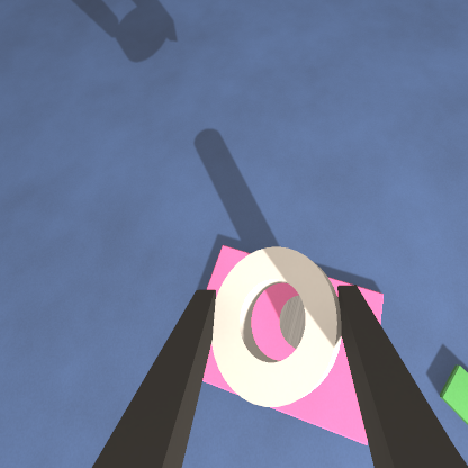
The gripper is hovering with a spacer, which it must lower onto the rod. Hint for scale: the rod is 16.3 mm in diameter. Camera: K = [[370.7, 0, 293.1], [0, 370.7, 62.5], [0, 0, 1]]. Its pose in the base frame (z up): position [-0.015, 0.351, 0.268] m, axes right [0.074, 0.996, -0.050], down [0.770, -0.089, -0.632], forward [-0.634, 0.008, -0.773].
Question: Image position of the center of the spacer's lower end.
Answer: (281, 319)
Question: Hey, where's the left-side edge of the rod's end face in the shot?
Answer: (279, 321)
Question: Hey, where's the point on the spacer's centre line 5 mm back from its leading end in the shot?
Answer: (276, 319)
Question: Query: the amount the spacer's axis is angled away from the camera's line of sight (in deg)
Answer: 15°
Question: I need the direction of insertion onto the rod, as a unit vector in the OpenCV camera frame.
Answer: [0.05, 0.63, 0.77]
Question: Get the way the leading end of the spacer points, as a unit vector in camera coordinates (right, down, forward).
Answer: [0.24, 0.57, 0.78]
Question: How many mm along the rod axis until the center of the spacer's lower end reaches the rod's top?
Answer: Unclear from nearly end-on: probably 38 to 56 mm. A side view would settle it.
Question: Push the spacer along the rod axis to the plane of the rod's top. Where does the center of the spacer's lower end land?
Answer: (290, 331)
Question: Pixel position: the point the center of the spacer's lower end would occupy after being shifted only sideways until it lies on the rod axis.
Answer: (296, 306)
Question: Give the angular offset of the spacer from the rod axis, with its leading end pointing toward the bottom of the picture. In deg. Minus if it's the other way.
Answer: -3
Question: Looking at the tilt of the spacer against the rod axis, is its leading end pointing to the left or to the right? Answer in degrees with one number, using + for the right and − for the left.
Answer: 11
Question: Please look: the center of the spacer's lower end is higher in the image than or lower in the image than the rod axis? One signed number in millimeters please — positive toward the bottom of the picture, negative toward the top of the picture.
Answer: 3.1
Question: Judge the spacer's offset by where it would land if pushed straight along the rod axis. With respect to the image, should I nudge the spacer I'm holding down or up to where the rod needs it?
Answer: up
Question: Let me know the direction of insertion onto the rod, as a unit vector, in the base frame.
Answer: [0.00, 0.00, -1.00]
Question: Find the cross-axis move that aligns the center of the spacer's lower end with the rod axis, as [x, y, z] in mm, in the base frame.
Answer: [-2.8, 4.2, 0.0]
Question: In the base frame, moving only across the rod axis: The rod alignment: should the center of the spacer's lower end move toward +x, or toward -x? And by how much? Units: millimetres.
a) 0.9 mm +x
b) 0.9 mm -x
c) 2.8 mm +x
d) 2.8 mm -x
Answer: d
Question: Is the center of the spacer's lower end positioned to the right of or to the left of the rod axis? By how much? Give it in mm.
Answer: left, 4.0 mm
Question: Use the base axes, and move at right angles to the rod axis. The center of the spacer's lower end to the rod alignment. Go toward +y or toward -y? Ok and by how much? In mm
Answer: +y, 4.2 mm
